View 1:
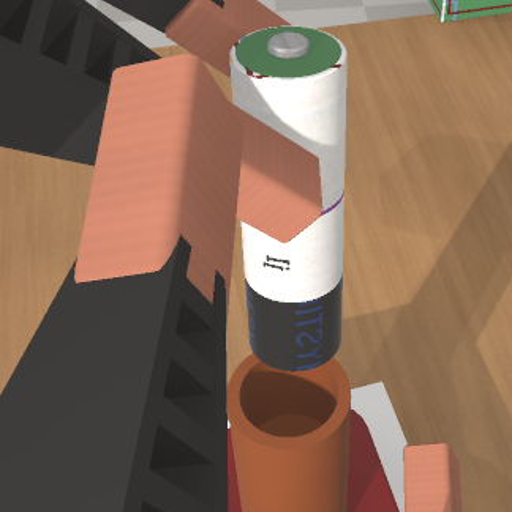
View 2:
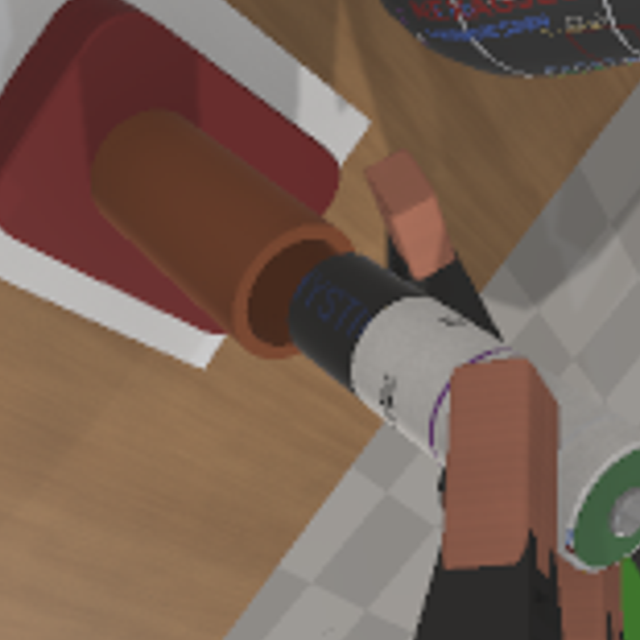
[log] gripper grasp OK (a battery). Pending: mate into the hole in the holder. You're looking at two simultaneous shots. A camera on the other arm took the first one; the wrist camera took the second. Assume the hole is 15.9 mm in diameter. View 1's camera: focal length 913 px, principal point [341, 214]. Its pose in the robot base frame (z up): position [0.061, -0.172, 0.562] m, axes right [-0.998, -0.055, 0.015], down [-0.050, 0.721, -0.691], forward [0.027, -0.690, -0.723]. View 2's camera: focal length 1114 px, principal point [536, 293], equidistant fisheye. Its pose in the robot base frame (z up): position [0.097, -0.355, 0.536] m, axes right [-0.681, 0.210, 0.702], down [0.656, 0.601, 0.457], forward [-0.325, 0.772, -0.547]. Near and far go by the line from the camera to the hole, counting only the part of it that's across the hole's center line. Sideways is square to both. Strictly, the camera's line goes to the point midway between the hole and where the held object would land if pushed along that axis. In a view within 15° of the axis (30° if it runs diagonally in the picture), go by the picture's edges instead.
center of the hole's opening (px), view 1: [288, 393]
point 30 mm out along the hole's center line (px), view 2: [447, 413]
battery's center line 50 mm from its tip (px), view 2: [625, 508]
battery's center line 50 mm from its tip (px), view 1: [288, 50]
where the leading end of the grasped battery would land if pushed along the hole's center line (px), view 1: [296, 373]
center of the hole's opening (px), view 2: [297, 293]

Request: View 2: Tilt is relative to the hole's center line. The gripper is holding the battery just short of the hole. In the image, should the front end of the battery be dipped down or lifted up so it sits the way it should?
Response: up

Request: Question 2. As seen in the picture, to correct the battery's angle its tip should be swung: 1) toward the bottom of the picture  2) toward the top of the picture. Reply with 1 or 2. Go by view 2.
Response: 2

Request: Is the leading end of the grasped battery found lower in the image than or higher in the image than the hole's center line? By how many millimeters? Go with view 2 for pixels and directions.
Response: higher, 2 mm
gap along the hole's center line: 10 mm

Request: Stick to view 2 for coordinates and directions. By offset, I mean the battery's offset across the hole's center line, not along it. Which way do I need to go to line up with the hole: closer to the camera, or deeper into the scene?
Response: Deeper into the scene.

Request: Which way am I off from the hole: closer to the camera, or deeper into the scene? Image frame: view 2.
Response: Closer to the camera.

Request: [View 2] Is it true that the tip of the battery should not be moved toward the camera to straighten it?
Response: No
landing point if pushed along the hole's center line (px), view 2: [291, 270]
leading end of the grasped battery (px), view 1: [295, 338]
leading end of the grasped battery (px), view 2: [336, 306]
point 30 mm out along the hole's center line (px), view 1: [283, 273]
